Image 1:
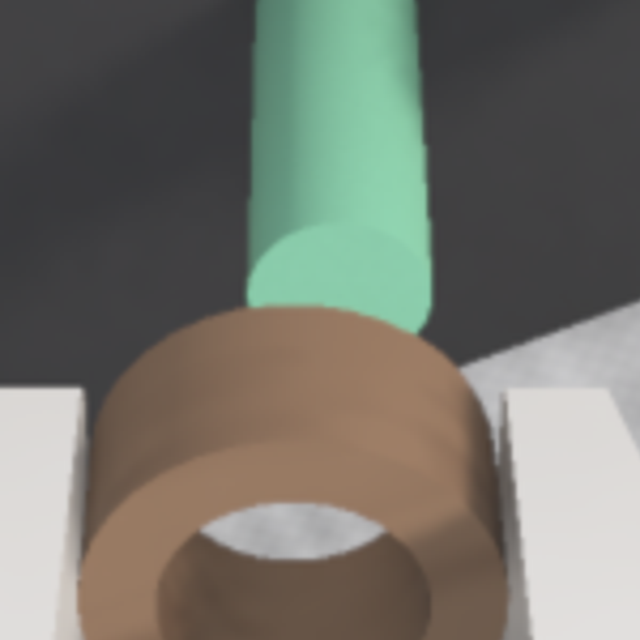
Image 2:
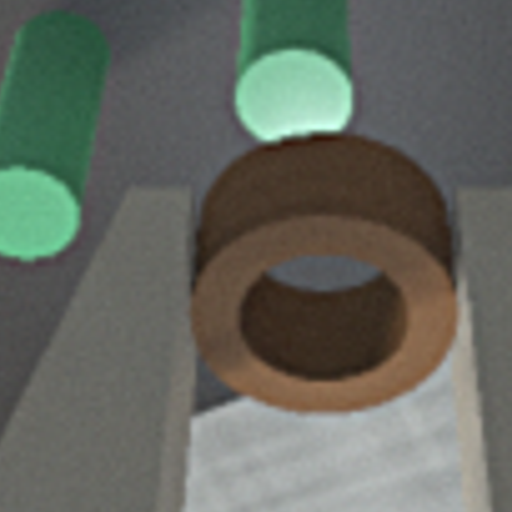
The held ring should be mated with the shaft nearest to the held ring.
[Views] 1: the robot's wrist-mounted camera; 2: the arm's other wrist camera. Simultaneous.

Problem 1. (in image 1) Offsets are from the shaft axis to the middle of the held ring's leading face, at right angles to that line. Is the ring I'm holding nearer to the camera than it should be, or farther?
It's nearer than it should be.
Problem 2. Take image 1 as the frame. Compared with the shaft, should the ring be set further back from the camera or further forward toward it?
Further back
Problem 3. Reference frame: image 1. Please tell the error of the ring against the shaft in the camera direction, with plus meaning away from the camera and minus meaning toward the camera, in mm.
-2.5 mm
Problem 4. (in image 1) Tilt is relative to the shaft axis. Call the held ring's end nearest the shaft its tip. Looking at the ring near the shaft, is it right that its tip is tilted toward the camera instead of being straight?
No
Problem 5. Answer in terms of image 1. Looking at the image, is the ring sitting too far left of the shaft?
Yes
